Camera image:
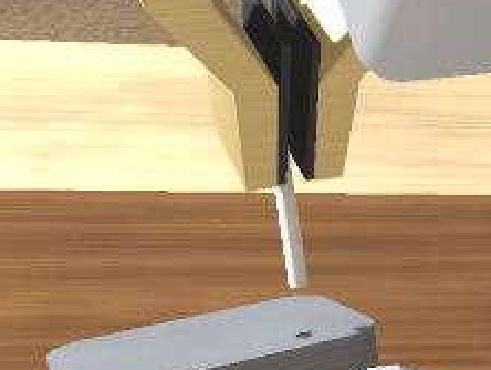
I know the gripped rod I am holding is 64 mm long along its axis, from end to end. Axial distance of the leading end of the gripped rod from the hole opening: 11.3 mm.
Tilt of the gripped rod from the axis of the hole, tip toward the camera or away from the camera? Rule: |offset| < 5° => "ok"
ok

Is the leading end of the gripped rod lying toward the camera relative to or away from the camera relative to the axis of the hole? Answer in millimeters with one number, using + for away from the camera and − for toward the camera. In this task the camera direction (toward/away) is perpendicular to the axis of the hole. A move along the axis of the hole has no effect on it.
0.2

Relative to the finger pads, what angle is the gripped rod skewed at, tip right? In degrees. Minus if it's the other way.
0

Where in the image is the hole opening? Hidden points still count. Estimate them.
(306, 334)

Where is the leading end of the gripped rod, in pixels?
(298, 285)

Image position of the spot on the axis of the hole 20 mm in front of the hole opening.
(293, 246)

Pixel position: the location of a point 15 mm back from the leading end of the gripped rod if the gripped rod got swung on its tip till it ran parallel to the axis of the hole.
(288, 217)

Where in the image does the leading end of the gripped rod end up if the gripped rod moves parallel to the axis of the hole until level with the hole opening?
(305, 334)
